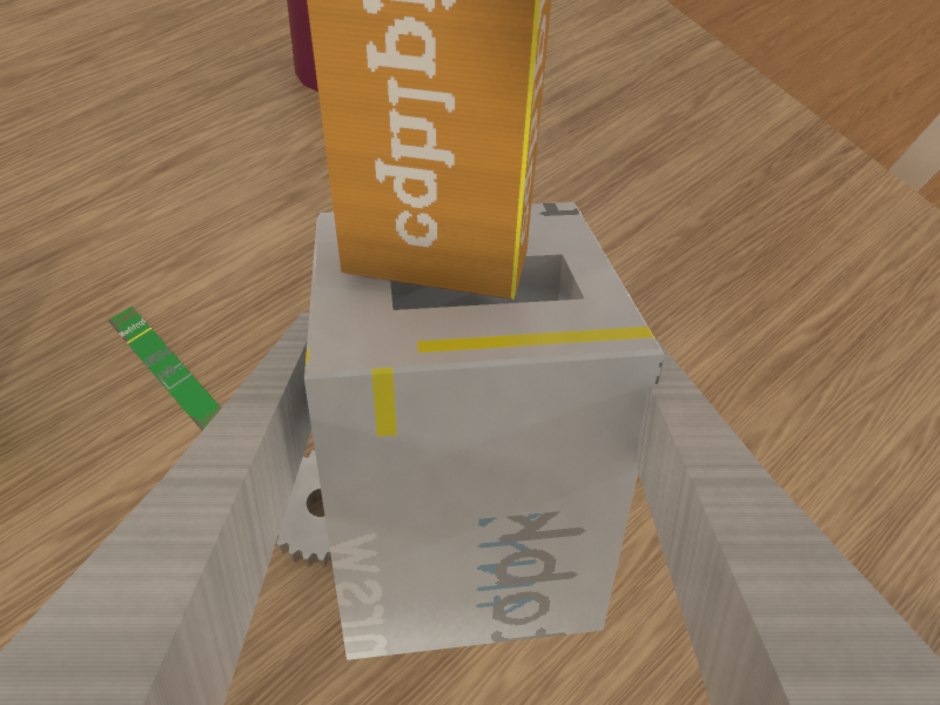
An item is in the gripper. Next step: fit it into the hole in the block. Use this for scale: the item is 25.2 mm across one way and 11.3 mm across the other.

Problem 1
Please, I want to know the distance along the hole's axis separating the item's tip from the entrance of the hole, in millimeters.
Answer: 1.2
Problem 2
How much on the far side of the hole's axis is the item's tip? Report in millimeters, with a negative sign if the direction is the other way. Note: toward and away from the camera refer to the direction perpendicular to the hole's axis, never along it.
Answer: 2.1
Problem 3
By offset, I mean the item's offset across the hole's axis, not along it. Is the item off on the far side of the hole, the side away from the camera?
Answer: Yes
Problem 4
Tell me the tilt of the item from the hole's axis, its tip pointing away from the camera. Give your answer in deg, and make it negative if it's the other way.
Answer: 8
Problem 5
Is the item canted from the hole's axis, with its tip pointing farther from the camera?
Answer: Yes
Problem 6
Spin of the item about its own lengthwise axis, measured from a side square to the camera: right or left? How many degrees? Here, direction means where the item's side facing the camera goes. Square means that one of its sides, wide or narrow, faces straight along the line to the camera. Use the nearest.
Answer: 14° left
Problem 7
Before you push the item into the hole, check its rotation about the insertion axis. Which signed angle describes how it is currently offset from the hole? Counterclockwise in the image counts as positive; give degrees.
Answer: -20°
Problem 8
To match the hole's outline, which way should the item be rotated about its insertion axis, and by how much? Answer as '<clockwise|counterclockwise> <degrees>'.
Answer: counterclockwise 20
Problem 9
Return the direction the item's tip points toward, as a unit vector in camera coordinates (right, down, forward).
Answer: [-0.02, 0.72, 0.69]
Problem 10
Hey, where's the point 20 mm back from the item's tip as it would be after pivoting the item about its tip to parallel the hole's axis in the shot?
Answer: (434, 131)
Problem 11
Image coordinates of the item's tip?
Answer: (436, 265)
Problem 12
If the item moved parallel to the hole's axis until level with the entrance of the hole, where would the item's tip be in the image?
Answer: (436, 272)
